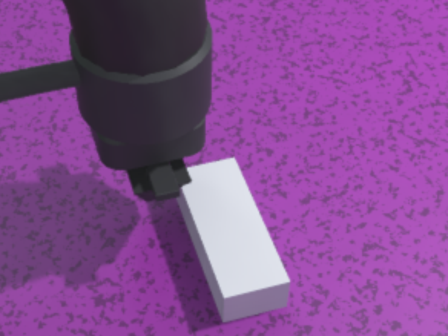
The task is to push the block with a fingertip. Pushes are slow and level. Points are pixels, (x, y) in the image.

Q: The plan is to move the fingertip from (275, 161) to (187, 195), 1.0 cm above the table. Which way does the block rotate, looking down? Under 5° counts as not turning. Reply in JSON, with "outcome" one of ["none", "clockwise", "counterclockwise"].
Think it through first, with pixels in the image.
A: In the image, it goes mostly left.
The center of mass is at (228, 236).
The push's line passes above the center of mass.
Pushing left, above the center of mass, turns it counterclockwise.
Answer: {"outcome": "counterclockwise"}
